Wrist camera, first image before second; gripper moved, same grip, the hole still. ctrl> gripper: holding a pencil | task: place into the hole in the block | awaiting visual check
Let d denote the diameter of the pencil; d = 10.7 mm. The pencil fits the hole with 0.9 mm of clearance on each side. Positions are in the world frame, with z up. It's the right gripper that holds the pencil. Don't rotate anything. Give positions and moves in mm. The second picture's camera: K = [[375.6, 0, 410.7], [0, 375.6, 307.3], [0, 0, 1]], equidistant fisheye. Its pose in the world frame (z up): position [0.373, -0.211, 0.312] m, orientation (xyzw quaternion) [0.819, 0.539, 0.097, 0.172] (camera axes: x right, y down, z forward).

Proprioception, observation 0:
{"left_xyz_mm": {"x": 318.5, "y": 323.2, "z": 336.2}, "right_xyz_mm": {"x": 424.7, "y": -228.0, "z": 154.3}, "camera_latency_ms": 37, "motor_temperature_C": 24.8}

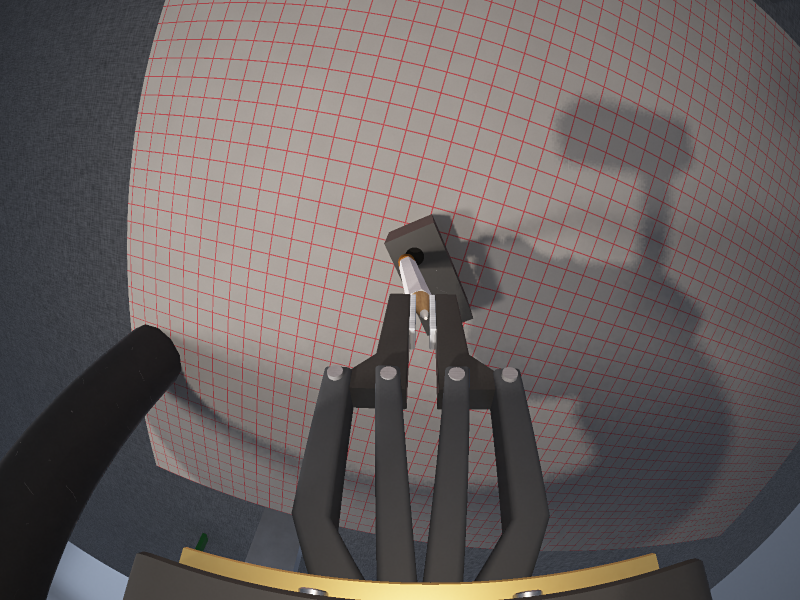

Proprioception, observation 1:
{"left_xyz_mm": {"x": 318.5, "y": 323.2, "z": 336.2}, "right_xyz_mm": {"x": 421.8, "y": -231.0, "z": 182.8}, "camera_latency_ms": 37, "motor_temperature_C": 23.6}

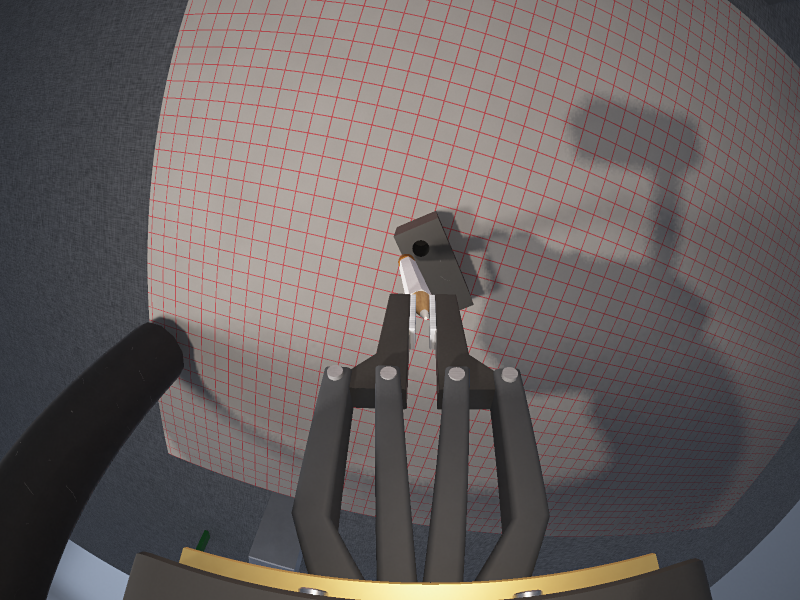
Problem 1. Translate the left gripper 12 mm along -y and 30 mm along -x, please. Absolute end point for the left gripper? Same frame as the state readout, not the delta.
{"x": 288.5, "y": 311.2, "z": 336.2}
